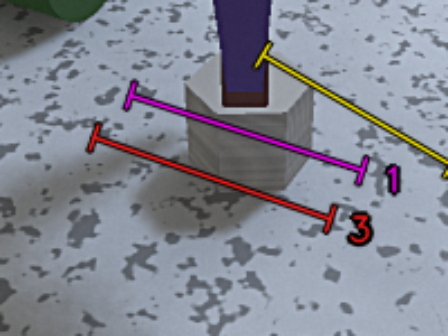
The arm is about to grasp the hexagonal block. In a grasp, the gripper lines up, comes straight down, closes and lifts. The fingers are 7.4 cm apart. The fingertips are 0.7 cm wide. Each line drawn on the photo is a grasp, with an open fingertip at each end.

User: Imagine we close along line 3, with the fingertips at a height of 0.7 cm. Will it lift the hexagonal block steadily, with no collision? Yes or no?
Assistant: No
